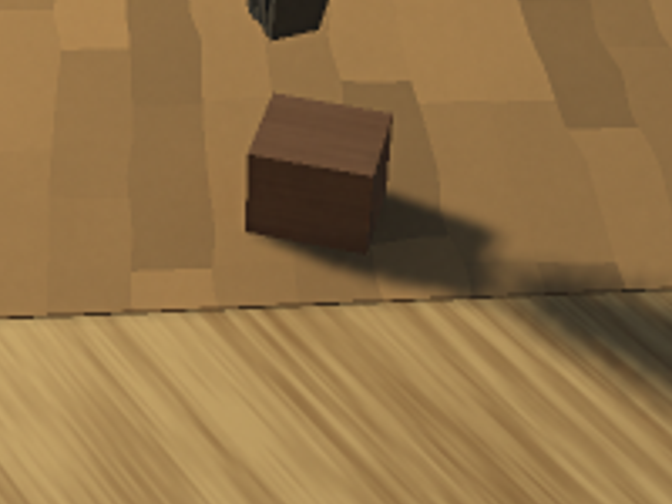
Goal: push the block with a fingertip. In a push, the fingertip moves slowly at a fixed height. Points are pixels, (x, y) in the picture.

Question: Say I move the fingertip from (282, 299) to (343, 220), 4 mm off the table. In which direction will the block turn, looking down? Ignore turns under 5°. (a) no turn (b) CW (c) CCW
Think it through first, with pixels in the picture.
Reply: In the picture, it goes mostly up.
The center of mass is at (319, 172). Projected to the push's height, it's at (317, 197).
The push's line passes right of the center of mass.
Pushing up, right of the center of mass, turns it counterclockwise.
Answer: c
